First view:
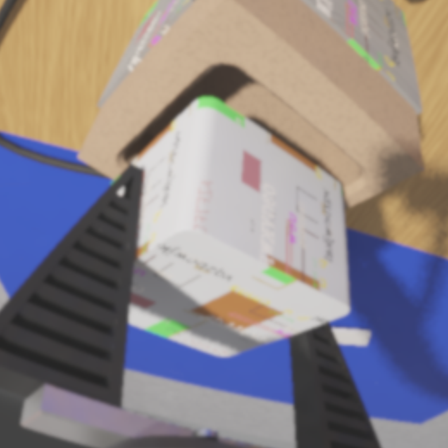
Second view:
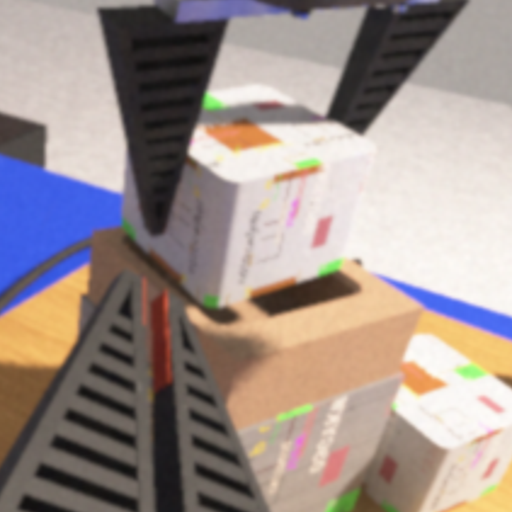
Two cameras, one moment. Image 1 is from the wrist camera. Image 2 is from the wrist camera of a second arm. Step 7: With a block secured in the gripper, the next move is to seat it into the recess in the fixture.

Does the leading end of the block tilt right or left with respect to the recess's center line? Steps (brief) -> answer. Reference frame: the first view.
Leading end at (222,188)
30 mm back along its center line: (214,267)
If it were straight, that would be at (204,265)
The difference has a component of 9.8 px right
At about 3.38 px/mm, that's 9.8 / 3.38 = 2.9 mm
Its tail end leans asin(2.9 / 30) = 6° that way, so its leading end points left
So: left

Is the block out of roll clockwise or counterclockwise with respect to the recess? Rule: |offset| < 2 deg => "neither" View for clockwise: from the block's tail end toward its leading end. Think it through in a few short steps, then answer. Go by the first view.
Across its leading end, its midline runs from (148,146) to (285,224)
Matched to the recess, that would run from (148,146) to (285,224)
So it's rolled about 0°
So: neither

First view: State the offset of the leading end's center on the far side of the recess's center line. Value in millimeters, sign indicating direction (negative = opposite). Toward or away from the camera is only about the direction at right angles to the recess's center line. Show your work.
The first view: leading end at (222,188), recess at (237,169)
The second view: leading end at (228,243), recess at (239,262)
Let g be the gap along the axis, d the offset away from the first view's camera, and s the offset to the right in the first view
s ≈ -3.5 mm
In the first view it looks 7.0 mm out along the axis: 0.75 g + 0.66 d + 0.01 s = 7.0
In the second view it looks -5.0 mm across the axis (right is positive): -0.97 d - 0.25 s = -5.0
Solving: g = 4.1 mm, d = 6.1 mm
So: 6.1
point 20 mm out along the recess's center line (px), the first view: (226,218)
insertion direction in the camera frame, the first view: [0.19, -0.81, 0.55]
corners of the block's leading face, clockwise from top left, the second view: (115,222), (243,191), (347,266), (209,311)
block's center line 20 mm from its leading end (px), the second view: (237,192)
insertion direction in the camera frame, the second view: [-0.11, 0.84, 0.53]
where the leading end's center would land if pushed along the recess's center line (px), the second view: (226,253)
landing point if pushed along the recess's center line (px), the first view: (224,179)

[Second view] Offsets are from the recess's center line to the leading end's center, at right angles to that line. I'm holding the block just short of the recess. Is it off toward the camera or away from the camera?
It's off away from the camera.

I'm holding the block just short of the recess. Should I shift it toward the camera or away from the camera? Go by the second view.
I should shift it toward the camera.
